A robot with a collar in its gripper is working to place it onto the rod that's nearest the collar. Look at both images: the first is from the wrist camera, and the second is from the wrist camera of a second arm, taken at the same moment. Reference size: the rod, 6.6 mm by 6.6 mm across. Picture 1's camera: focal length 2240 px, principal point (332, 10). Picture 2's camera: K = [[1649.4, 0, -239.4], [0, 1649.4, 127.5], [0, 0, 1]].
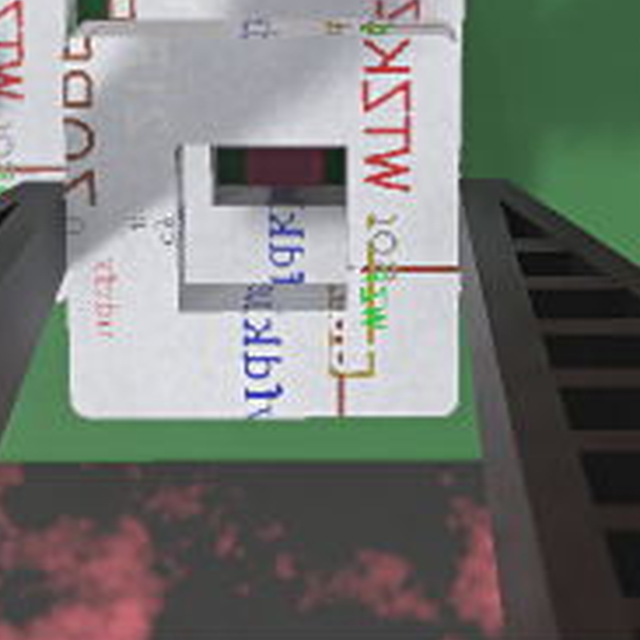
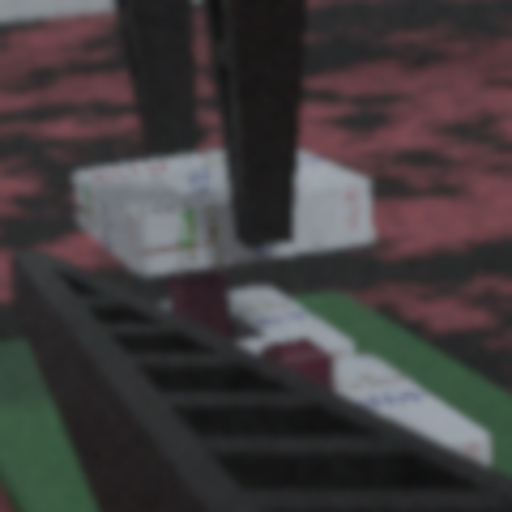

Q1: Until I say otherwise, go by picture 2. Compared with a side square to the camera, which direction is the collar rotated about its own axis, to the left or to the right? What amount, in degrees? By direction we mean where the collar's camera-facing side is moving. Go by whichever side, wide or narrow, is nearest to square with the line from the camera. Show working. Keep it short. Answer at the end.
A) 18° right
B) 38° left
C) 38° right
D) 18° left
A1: Across its leading end, its midline runs from (107, 250) to (328, 217)
Square to the camera, that would run from (103, 241) to (337, 225)
So it's rolled about 18° to the right
=> A
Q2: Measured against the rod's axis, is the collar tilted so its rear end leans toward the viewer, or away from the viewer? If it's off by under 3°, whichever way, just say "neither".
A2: neither
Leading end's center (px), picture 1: (266, 204)
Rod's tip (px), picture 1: (283, 153)
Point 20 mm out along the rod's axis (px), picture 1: (274, 210)
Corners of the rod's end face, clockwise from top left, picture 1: (254, 125), (311, 125), (311, 181), (255, 181)
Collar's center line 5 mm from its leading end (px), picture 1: (264, 219)
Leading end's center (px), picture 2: (218, 233)
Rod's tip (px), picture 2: (197, 272)
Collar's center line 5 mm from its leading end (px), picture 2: (215, 199)
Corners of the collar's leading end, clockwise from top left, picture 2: (77, 225), (284, 194), (377, 242), (141, 278)
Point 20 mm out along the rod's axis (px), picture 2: (184, 136)
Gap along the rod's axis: 5.6 mm
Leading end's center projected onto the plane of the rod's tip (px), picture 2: (221, 271)
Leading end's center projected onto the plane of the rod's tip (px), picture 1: (269, 188)
